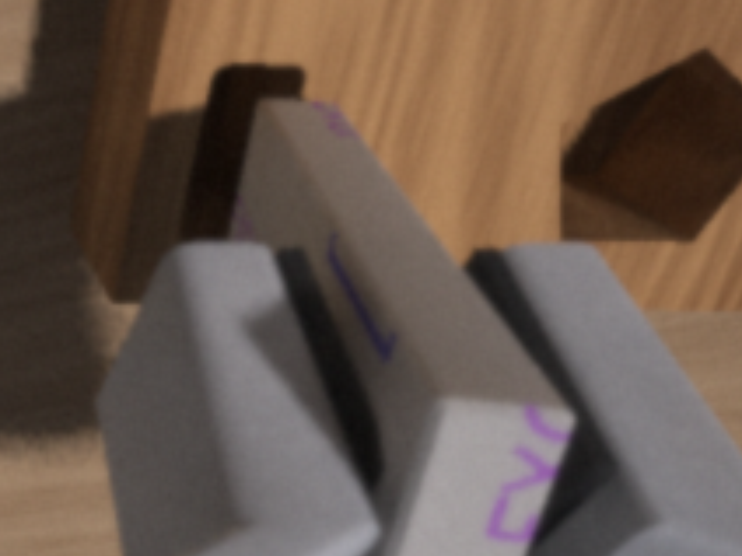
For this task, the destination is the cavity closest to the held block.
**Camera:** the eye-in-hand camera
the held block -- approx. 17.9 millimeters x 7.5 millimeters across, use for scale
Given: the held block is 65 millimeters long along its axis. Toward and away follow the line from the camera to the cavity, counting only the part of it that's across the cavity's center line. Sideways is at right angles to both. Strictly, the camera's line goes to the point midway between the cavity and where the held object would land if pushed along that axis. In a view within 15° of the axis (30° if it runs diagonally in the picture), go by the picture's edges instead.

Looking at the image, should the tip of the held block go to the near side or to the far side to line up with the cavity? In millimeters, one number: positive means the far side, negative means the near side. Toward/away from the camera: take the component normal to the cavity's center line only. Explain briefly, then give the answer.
Leading end at [278, 183], cavity at [240, 156]
Gap along the axis ≈ 2.7 mm
Pushed straight in, it lands at [269, 173]
Its miss has a component of 31.6 px to the far side
Scale that way ≈ 8.35 px/mm
Offset = 31.6 / 8.35 = 3.8 mm
Answer: -3.8
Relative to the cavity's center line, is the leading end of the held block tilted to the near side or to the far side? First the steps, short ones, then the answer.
If it were straight, the held block would be seen about 32° from end-on
It's seen about 22° from end-on
Its tail end leans 32 - 22 = 10° to the near side, so its leading end points to the far side
Answer: Far side
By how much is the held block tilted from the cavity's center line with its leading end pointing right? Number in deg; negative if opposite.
5
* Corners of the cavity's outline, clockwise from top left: [213, 63], [309, 63], [264, 242], [175, 242]
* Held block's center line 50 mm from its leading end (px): [402, 419]
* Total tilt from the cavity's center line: 12 degrees
